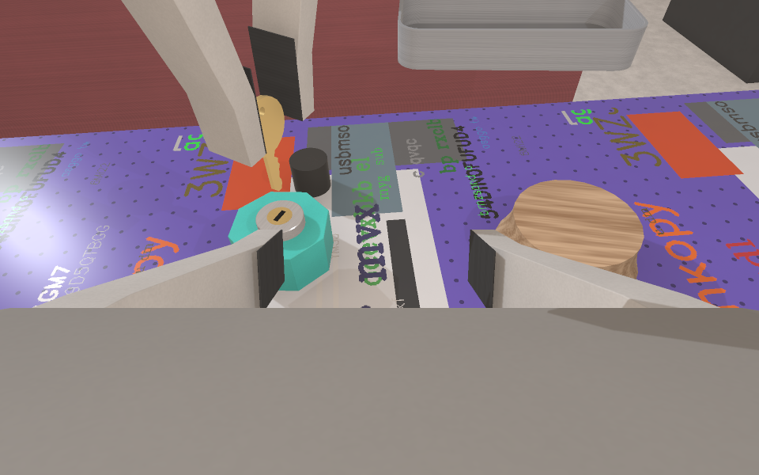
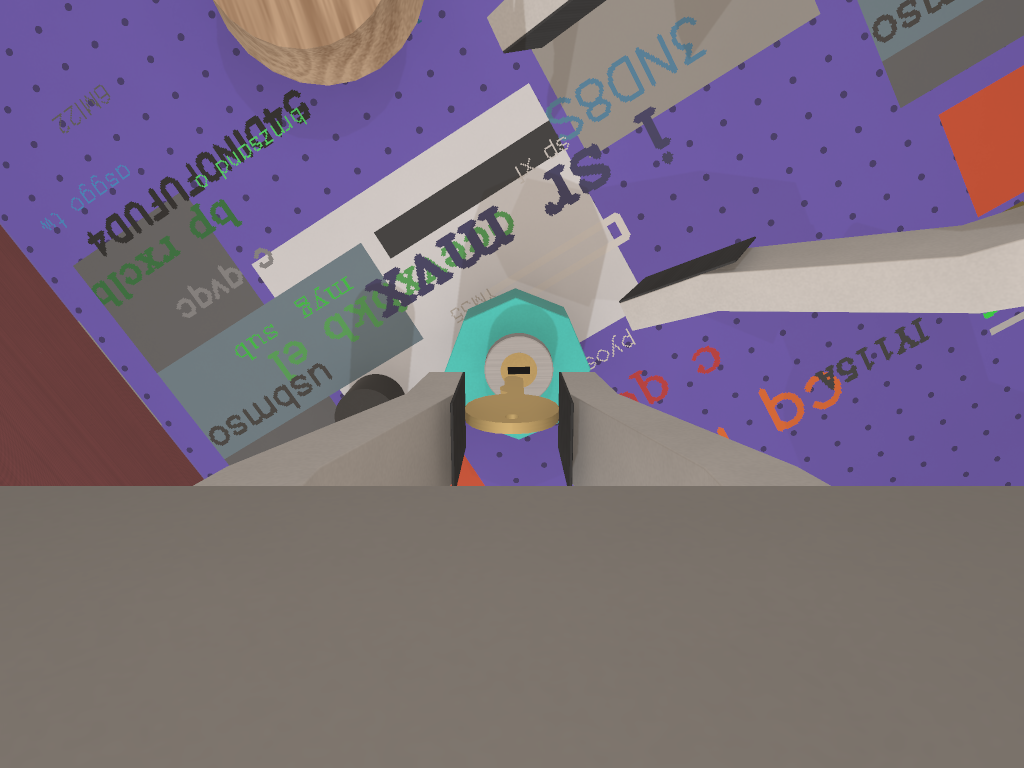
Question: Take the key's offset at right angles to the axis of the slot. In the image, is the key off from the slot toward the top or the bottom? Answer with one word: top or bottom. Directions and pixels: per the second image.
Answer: top

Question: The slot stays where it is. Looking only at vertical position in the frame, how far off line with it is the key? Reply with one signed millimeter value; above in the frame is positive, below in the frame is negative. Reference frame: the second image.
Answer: +1.6 mm

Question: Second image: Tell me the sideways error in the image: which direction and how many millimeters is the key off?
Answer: Left, 2.7 mm

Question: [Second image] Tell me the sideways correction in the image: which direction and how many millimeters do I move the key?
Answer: Right, 2.7 mm
